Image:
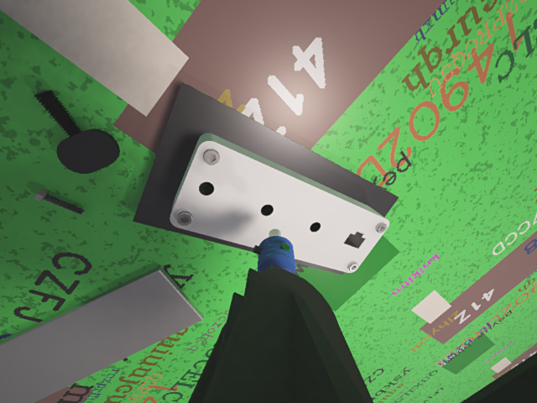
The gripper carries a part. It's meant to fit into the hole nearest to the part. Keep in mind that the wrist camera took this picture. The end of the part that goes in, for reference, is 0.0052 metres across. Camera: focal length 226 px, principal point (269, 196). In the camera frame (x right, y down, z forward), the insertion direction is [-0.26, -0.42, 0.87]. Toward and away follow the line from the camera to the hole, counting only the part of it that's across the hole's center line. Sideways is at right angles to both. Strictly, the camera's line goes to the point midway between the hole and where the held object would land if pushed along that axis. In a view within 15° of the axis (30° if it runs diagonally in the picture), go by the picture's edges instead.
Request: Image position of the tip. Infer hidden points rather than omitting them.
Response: (275, 233)
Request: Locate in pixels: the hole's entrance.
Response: (267, 210)
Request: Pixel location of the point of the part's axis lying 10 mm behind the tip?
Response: (275, 251)
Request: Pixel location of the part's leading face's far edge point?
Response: (277, 238)
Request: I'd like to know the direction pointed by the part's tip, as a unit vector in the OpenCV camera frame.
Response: [0.00, -0.48, 0.88]
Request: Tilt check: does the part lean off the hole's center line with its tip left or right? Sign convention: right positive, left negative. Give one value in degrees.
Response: 15
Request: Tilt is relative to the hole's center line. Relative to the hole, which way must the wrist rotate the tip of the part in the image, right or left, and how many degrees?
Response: Left, 15 degrees
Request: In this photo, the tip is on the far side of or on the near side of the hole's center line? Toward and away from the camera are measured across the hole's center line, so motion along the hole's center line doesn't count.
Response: Far side
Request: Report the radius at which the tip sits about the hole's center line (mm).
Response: 2 mm
